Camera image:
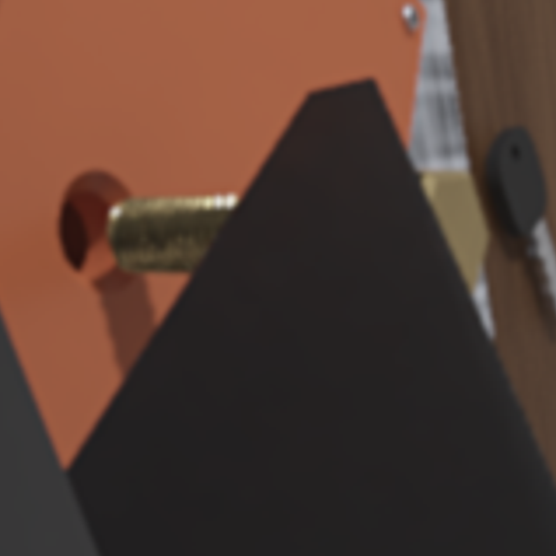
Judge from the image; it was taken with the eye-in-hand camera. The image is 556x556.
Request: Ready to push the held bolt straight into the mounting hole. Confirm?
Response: No. Swing the held bolt's back end 7 degrees toward the top of the picture and 3 degrees to the far side, pivoting on its leading end. Move the held bolt 0.8 mm toward the top of the picture and 0.8 mm to the near side. Then guide it straight in.
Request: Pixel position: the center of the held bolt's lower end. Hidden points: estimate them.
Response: (131, 235)
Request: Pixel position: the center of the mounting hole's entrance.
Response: (102, 231)
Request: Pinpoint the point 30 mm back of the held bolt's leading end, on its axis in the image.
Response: (373, 239)
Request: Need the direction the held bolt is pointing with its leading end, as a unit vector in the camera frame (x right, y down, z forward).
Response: [-0.84, -0.02, 0.54]
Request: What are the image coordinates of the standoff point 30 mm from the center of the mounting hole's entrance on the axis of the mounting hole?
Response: (344, 193)
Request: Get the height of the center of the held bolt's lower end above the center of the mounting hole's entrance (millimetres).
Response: 3.1 mm
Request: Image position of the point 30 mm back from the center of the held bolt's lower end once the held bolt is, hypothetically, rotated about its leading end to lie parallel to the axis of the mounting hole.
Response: (378, 197)
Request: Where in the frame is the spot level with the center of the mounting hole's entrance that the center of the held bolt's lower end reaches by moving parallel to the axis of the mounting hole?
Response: (109, 238)
